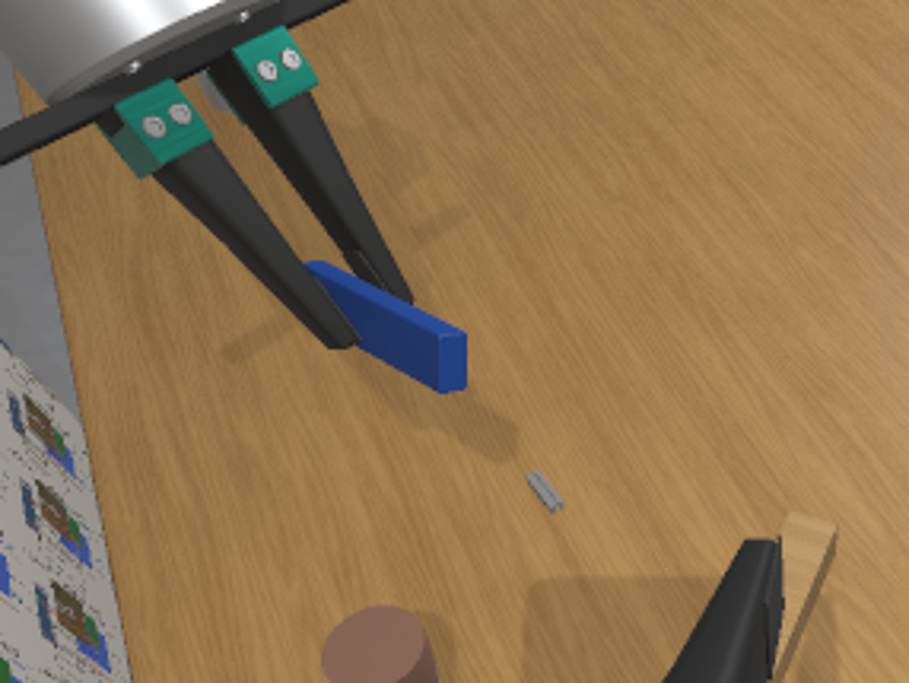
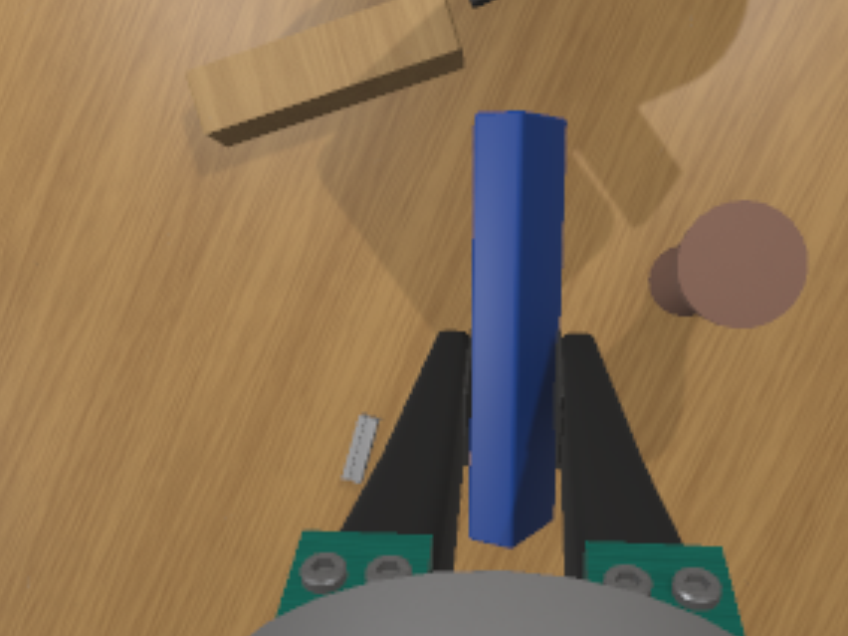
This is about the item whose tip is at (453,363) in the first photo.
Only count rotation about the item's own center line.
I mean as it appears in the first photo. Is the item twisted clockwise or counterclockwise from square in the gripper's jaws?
clockwise

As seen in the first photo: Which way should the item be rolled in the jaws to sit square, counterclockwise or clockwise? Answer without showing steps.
counterclockwise
